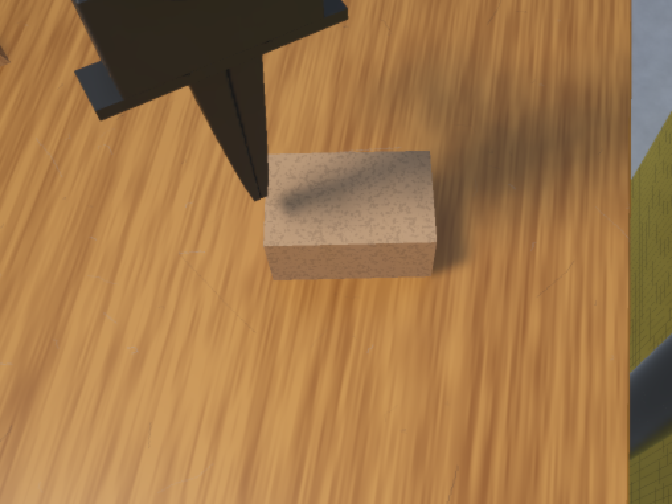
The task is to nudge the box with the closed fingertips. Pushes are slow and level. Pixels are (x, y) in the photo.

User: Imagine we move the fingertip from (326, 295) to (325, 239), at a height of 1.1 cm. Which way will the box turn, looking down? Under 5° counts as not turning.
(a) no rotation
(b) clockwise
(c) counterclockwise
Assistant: b
